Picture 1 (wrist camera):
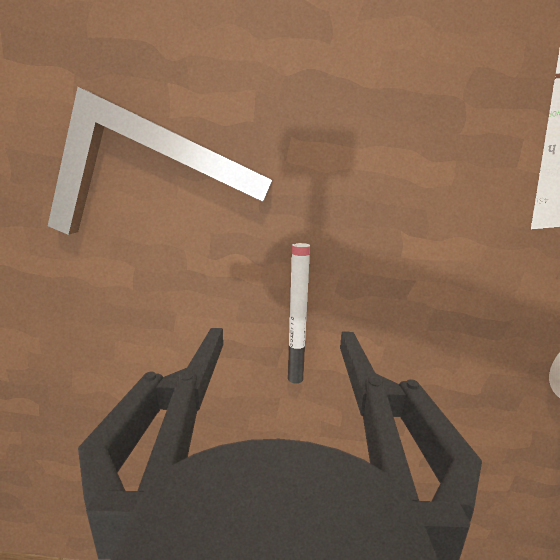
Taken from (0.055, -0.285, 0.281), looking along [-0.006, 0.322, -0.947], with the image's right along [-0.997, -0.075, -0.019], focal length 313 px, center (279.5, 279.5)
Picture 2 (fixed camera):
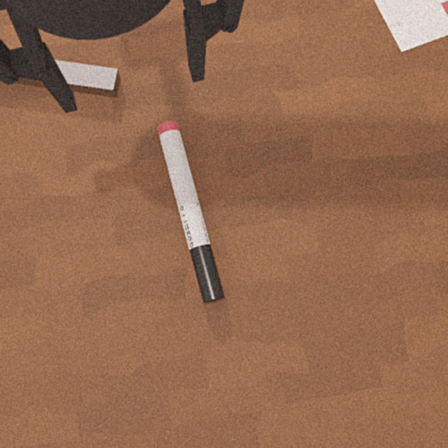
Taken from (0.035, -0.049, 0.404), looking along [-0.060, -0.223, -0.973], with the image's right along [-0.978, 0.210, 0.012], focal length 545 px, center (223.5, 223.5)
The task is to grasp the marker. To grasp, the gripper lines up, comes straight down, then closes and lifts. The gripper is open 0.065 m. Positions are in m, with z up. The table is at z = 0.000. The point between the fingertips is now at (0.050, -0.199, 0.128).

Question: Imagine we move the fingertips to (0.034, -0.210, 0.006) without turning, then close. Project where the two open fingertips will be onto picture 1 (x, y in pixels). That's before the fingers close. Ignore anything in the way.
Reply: (266, 261) and (337, 263)

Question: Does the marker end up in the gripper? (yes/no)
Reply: yes

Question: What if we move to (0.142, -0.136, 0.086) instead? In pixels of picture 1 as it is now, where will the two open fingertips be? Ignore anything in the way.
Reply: (108, 374) and (196, 376)

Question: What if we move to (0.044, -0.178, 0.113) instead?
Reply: (237, 355) and (342, 358)
